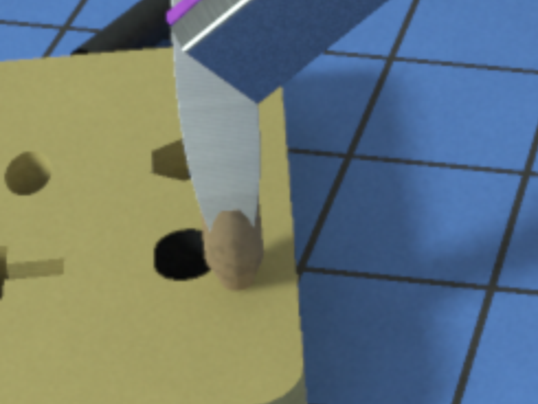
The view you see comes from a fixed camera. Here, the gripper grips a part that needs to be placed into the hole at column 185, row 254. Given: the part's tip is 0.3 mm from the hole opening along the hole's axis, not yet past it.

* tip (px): [237, 278]
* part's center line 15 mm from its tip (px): [225, 160]
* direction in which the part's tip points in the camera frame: [-0.03, 0.86, 0.51]
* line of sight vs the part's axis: 54°
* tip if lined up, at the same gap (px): [185, 252]
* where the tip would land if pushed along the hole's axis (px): [237, 280]
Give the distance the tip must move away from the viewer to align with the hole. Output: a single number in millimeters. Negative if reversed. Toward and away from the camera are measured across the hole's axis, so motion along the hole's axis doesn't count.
5.6
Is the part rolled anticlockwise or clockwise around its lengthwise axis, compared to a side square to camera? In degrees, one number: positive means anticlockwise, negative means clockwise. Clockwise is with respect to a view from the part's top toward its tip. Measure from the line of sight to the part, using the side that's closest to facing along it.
-1
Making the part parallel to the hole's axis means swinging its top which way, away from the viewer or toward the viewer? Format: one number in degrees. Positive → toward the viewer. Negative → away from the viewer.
3
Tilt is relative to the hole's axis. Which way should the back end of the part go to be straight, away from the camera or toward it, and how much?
Toward the camera, 3 degrees.
